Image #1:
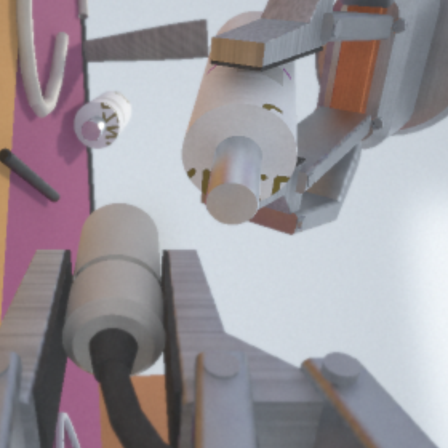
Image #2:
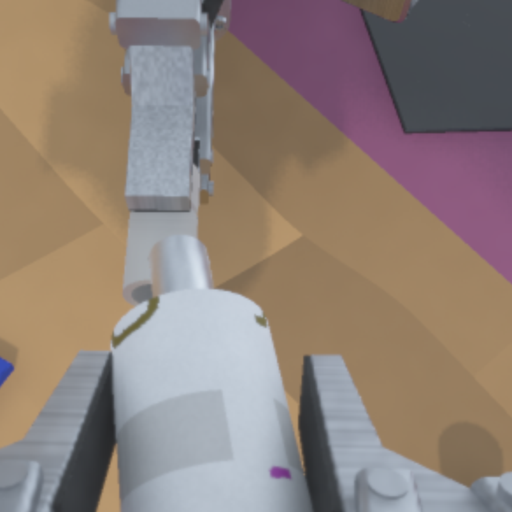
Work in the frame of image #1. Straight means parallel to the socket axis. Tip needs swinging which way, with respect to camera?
Toward the camera.
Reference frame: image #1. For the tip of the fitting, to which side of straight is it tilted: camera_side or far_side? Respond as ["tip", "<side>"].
["tip", "far_side"]
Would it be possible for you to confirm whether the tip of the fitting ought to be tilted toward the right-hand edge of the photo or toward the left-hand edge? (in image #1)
It ought to be tilted toward the right-hand edge.
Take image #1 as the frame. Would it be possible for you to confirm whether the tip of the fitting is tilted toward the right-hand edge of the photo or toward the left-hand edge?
It is tilted toward the left-hand edge.
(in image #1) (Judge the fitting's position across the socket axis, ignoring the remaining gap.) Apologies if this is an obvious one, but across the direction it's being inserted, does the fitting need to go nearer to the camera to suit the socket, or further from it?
further
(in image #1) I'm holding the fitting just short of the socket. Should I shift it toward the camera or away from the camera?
I should shift it away from the camera.
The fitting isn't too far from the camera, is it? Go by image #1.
No, it isn't.
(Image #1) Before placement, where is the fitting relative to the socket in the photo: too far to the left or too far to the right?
It's too far to the right.
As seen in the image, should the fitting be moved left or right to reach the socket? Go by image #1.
Left
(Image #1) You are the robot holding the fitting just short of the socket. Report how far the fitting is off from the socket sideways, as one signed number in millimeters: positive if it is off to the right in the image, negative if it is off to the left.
+25 mm
